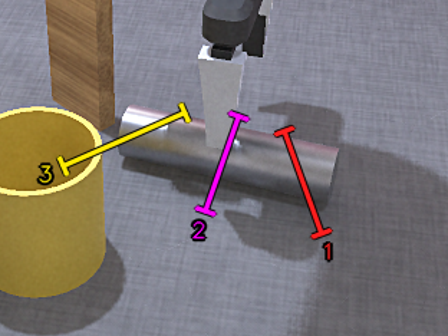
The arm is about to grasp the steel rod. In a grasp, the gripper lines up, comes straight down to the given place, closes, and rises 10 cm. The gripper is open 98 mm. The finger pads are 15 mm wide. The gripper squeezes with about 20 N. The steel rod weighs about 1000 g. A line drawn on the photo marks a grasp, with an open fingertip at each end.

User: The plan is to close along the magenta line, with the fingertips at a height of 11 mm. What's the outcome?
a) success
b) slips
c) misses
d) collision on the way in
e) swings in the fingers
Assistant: a
